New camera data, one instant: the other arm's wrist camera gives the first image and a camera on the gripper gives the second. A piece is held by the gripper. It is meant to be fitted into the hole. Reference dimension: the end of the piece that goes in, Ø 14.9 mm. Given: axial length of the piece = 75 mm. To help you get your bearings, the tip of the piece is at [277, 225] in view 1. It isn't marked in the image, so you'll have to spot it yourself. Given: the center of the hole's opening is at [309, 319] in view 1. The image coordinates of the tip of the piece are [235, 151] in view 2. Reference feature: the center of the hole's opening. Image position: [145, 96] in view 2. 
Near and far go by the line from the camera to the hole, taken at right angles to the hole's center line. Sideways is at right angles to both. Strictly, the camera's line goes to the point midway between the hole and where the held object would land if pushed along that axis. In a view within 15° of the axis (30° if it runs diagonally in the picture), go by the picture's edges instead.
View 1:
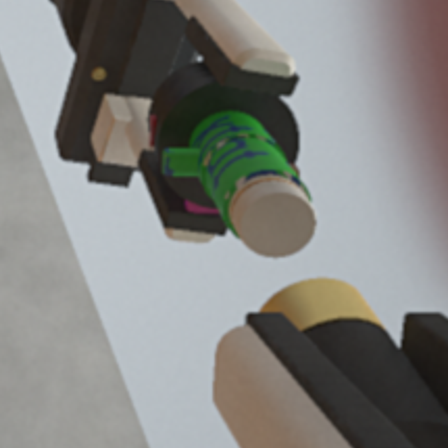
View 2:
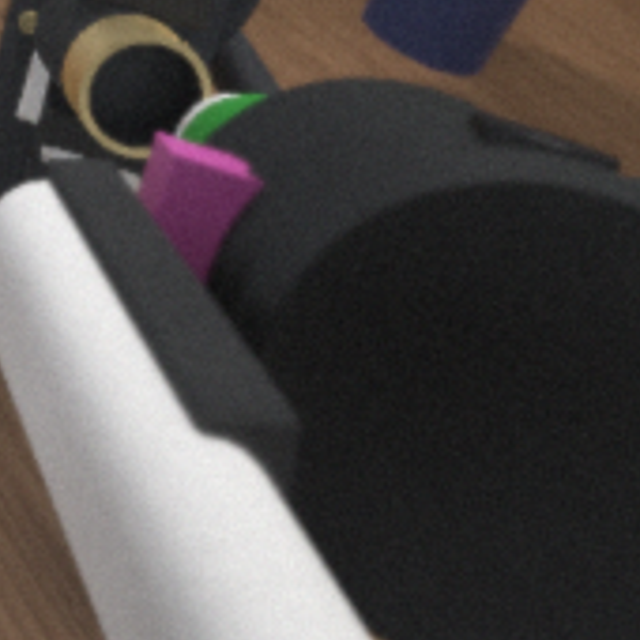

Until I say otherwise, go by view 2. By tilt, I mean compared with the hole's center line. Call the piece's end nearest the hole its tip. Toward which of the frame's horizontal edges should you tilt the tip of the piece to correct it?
Toward the top edge
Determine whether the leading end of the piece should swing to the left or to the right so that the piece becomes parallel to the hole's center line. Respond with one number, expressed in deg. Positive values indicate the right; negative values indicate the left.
-8
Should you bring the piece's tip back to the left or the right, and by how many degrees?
The left, 8°
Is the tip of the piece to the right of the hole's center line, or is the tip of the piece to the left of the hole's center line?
right
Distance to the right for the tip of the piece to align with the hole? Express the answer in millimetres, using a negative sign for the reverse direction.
-4.2
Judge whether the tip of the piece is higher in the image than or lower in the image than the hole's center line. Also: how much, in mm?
higher, 1.2 mm
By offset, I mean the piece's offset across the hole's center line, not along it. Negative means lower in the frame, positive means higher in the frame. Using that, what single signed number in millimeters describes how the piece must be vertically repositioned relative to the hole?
-1.2 mm
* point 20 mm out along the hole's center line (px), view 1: [266, 246]
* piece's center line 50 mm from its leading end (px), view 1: [224, 142]
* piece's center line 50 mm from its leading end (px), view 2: [384, 297]
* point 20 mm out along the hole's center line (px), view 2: [196, 155]
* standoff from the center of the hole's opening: 21.4 mm
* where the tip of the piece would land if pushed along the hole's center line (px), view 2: [175, 88]
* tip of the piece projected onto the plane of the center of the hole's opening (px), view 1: [327, 302]
